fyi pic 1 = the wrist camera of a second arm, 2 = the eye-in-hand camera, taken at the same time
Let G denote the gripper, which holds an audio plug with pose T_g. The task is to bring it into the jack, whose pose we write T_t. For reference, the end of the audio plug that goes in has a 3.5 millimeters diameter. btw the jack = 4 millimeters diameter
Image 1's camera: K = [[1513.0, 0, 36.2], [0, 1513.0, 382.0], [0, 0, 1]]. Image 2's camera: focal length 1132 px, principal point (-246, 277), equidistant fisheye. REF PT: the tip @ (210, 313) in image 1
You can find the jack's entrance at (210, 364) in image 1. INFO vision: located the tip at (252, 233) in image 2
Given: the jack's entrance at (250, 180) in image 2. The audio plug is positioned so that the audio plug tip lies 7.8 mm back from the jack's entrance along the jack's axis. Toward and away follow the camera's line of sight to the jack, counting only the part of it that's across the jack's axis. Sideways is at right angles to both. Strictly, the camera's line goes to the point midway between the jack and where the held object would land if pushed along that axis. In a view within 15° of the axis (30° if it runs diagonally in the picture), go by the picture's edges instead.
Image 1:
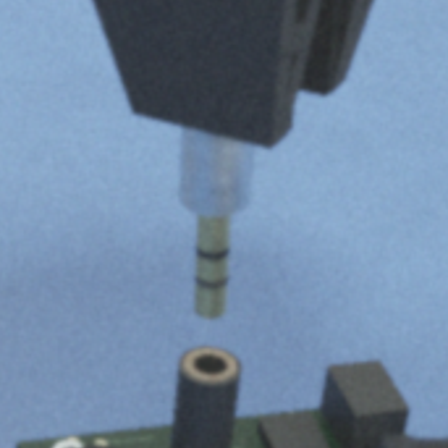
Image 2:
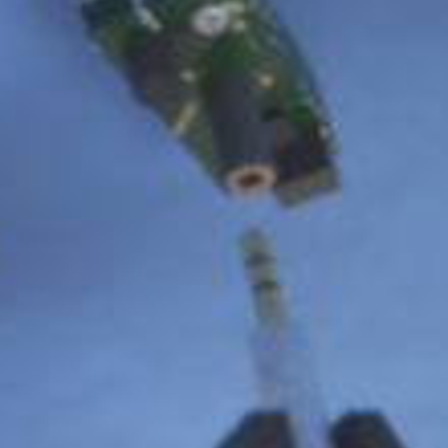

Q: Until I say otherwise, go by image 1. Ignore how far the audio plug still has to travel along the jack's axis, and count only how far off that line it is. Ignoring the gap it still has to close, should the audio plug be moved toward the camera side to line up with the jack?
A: No
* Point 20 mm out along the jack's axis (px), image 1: (228, 208)
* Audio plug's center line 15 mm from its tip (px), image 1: (215, 189)
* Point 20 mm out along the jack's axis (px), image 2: (283, 325)
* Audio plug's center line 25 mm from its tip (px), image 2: (296, 424)
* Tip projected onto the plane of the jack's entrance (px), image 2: (239, 179)
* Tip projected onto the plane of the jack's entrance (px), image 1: (203, 371)

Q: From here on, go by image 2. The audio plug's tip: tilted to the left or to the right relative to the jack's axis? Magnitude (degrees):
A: Left, 1°

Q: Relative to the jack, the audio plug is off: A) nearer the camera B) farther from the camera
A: A

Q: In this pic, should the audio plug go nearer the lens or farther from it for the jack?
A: Farther
